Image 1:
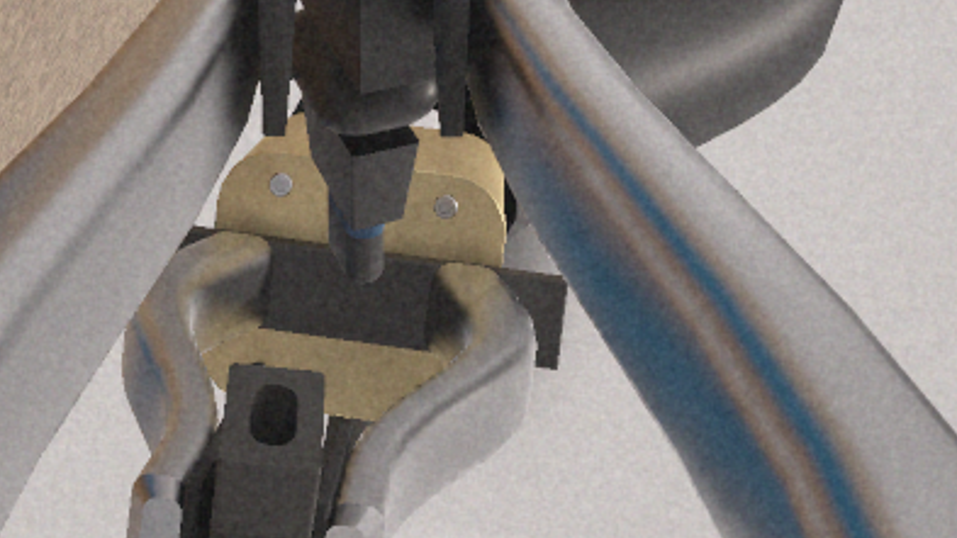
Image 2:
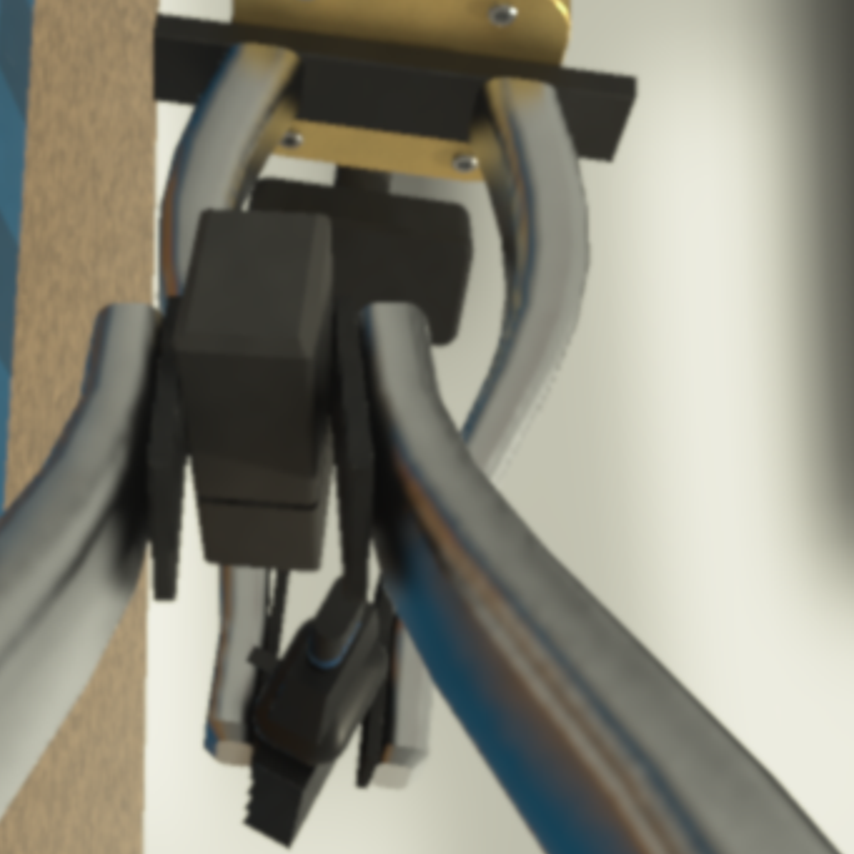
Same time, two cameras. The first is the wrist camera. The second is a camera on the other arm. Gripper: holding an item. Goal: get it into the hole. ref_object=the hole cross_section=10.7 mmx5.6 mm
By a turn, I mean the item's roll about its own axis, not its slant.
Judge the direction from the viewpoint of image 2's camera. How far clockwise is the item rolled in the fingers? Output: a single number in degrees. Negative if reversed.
21
